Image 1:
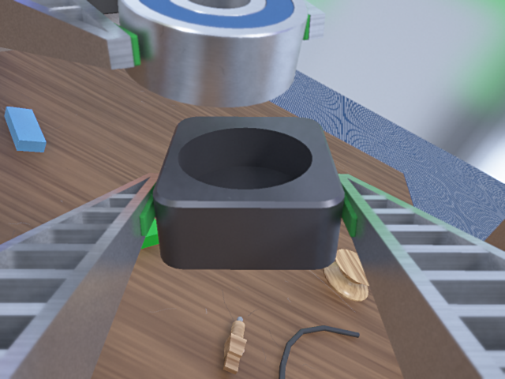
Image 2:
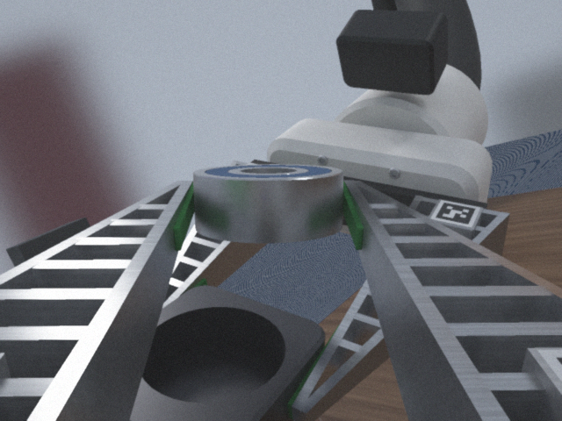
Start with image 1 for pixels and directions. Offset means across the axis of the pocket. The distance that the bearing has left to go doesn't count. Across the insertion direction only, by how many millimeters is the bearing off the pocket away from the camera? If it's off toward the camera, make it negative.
-17 mm
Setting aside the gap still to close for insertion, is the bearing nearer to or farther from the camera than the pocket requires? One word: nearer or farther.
nearer
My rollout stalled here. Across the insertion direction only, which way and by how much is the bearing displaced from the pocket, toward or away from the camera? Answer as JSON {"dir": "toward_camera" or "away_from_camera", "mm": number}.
{"dir": "toward_camera", "mm": 17}
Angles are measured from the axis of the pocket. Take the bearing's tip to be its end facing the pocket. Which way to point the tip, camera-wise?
Toward the camera.
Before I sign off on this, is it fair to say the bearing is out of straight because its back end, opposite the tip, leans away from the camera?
No
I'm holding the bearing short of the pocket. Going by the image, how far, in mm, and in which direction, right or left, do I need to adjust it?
9 mm, right
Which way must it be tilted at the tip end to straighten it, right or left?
right
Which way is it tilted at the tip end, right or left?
left
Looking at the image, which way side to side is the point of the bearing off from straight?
Left
